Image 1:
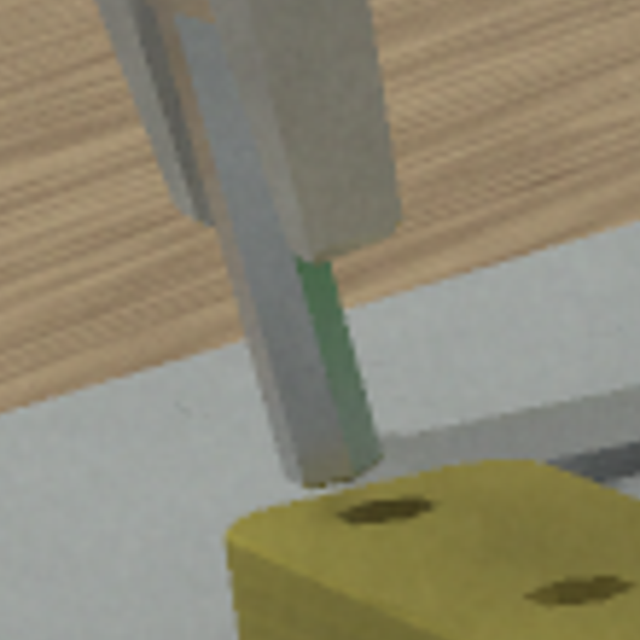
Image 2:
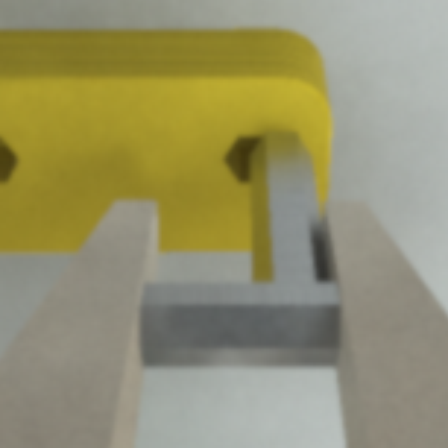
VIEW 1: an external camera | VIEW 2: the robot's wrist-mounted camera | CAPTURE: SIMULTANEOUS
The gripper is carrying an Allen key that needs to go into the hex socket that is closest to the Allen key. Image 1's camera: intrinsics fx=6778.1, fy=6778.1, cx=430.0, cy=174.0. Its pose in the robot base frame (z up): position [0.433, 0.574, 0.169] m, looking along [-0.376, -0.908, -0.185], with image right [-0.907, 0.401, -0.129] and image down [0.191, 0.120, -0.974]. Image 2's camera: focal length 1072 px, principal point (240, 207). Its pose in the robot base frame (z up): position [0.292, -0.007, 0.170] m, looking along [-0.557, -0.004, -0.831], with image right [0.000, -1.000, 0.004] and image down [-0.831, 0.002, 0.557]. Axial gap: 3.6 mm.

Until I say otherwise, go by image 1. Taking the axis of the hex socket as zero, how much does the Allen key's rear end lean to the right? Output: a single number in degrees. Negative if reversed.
-7.4
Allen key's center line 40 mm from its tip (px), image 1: (227, 79)
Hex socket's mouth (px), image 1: (386, 511)
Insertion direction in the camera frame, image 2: [0.00, -0.56, 0.83]
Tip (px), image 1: (335, 473)
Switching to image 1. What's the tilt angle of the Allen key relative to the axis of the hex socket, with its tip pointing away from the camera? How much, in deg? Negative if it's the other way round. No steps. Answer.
+3.2
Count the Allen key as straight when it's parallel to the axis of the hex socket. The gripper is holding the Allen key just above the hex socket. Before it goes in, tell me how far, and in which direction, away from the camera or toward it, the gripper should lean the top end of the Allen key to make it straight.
3.2 degrees, away from the camera
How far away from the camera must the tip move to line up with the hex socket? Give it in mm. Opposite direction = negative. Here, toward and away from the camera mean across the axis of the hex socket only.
-2.7
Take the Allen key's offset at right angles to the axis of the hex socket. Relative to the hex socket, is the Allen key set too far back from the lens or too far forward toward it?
Too far back from the lens, 2.7 mm.
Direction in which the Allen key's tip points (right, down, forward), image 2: [0.00, -0.44, 0.90]
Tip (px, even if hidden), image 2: (280, 154)
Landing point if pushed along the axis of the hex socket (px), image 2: (279, 143)
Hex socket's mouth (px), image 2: (254, 159)
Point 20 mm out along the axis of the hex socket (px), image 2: (256, 229)
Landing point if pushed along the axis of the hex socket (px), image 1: (340, 510)
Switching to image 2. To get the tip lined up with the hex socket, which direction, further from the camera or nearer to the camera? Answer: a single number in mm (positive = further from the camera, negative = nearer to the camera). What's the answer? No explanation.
+2.8
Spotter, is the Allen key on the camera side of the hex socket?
Yes
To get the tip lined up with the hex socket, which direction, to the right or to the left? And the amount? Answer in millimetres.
Left, 4.3 mm
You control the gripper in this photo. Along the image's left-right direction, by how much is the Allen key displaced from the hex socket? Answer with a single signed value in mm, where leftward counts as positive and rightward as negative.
-4.3 mm
